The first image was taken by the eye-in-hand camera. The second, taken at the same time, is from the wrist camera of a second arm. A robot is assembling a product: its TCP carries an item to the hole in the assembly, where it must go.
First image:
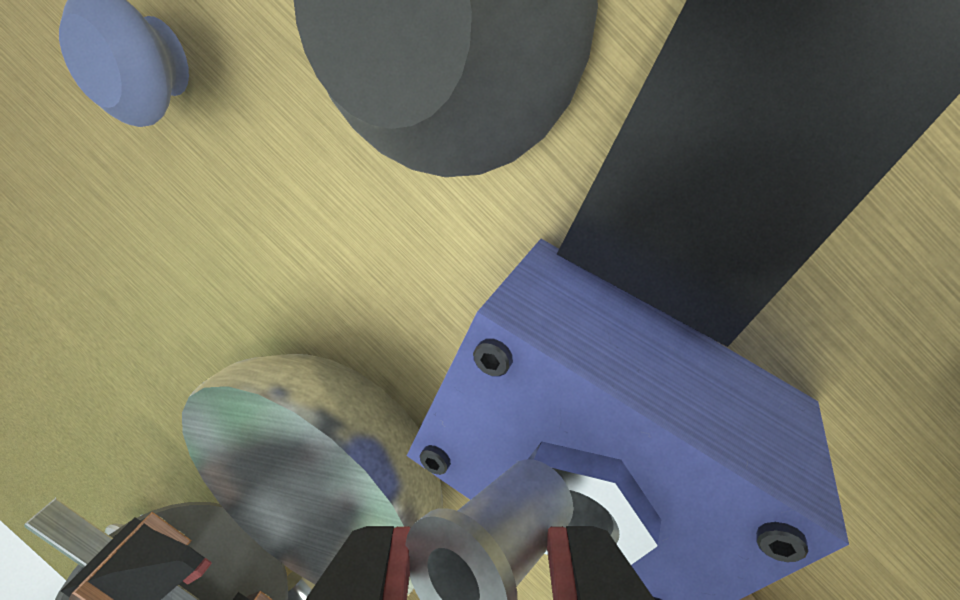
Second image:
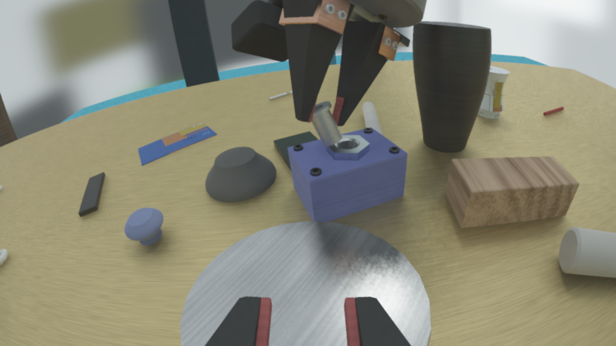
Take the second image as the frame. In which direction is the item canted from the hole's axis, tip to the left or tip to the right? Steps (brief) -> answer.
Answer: Tip at [332, 140]
20 mm back along its center line: [317, 110]
If it were straight, that would be at [330, 107]
The difference has a component of 12.7 px to the left
At about 1.84 px/mm, that's 12.7 / 1.84 = 6.9 mm
Its back end leans asin(6.9 / 20) = 20° that way, so its tip points to the right
Answer: Right

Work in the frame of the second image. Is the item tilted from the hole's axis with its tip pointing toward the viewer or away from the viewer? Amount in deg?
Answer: Toward, 2 degrees
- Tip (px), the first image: [538, 495]
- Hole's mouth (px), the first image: [574, 521]
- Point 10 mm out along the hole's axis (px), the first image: [556, 577]
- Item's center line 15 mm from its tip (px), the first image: [482, 550]
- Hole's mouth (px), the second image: [347, 143]
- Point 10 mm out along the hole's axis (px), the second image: [346, 127]
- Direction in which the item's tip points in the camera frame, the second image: [0.44, 0.79, 0.43]
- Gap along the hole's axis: 2.3 mm
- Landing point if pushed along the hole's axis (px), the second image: [333, 144]
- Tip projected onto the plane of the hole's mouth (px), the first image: [543, 484]

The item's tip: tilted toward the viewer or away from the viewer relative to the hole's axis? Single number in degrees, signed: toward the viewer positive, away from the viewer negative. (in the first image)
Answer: -14

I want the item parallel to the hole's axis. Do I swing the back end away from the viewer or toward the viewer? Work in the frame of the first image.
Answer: Away

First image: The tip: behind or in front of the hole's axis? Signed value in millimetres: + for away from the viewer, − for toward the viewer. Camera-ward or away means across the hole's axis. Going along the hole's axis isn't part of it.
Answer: -5.2

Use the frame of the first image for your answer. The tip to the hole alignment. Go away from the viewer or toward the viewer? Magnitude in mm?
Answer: Away, 5.2 mm
